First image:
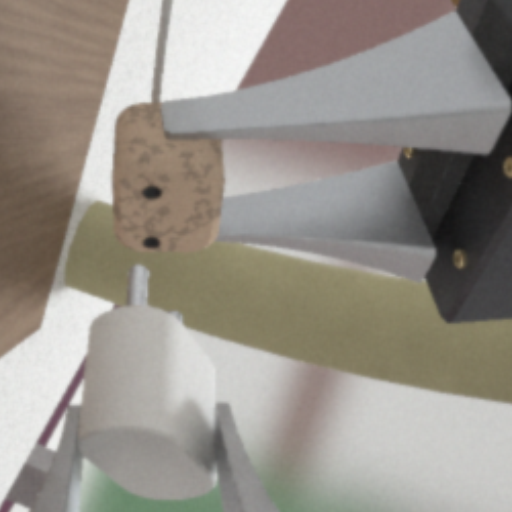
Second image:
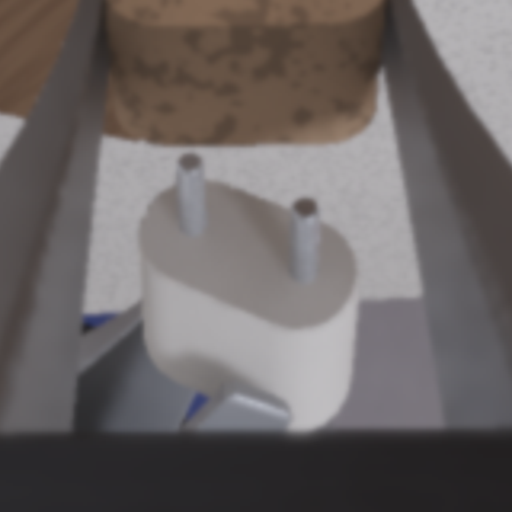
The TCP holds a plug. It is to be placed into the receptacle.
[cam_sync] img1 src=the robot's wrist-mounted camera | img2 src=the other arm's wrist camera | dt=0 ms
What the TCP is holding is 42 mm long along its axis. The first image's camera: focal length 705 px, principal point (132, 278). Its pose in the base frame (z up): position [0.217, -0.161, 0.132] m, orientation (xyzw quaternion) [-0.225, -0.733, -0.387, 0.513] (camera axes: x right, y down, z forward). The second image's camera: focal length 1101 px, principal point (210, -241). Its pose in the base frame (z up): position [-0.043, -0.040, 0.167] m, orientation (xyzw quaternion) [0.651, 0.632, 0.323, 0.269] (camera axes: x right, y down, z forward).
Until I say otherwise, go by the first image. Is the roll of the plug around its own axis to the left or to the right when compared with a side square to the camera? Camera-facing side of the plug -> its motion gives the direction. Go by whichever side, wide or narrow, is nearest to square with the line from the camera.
left

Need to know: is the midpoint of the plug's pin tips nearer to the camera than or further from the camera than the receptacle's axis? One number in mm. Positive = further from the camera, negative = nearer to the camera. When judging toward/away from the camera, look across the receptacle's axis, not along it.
-1.5

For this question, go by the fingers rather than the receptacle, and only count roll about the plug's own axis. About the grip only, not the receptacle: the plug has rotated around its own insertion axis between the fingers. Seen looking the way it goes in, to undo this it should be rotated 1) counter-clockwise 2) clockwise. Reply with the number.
2

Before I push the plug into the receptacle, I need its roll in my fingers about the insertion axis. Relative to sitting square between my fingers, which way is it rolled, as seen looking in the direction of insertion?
Counterclockwise

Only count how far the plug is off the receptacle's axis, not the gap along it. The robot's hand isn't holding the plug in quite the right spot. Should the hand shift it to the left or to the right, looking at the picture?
It should shift it to the left.

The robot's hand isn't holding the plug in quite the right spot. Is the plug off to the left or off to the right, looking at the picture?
It's off to the right.

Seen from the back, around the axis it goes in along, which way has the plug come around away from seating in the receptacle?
Counterclockwise
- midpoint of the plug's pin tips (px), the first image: (156, 293)
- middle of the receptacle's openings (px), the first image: (151, 218)
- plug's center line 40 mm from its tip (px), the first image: (149, 456)
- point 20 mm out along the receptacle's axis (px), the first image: (151, 282)
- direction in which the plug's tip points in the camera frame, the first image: [0.05, -0.79, 0.61]
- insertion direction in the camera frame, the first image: [0.02, -0.80, 0.60]
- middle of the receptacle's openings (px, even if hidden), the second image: (256, 57)
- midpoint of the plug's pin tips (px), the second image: (246, 184)
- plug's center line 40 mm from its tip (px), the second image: (246, 341)
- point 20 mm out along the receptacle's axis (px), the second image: (256, 157)
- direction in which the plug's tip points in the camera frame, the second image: [-0.02, -0.86, -0.51]
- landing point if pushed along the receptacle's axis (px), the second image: (245, 64)
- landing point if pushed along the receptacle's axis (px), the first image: (157, 215)
